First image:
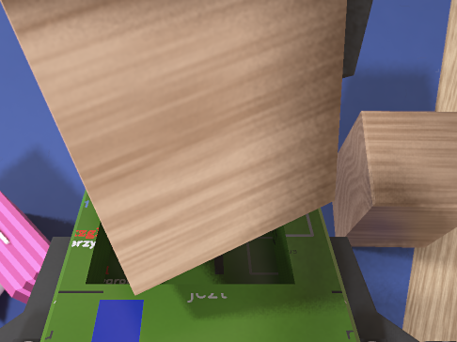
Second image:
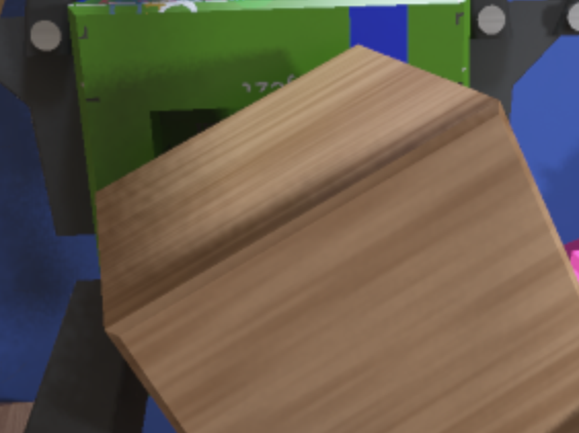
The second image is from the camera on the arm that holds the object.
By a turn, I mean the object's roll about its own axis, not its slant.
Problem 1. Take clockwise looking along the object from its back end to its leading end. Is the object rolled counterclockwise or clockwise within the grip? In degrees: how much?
counterclockwise, 25.5°

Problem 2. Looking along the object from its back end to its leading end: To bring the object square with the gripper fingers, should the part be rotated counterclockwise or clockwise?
clockwise

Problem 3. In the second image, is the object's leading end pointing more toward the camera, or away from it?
away

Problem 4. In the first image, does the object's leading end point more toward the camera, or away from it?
away
